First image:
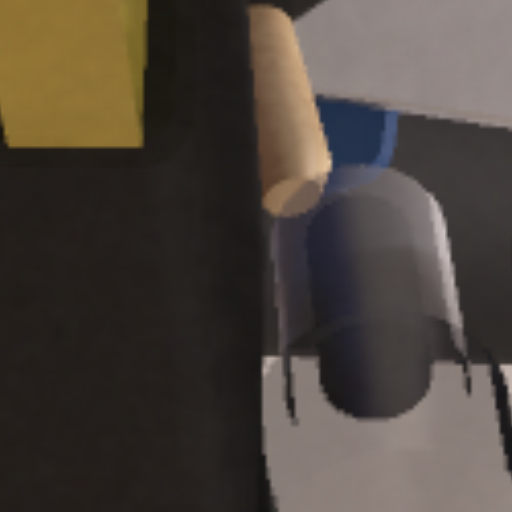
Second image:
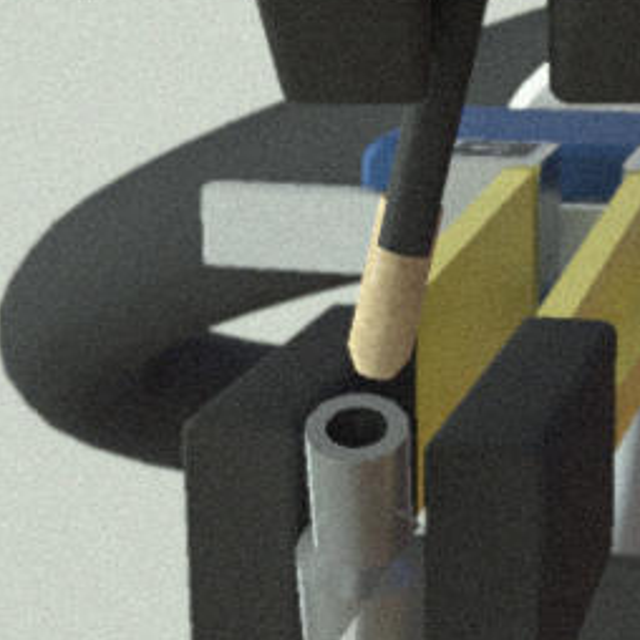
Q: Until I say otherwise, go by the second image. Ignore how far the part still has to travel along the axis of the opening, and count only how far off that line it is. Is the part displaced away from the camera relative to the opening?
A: No

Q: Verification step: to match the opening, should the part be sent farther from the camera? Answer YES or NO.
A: YES

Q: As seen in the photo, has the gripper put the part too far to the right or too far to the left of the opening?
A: It has put it too far to the right.

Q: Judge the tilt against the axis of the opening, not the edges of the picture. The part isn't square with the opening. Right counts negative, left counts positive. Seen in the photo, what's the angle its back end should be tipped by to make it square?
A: 14°

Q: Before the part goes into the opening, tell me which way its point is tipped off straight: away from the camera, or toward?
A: Toward
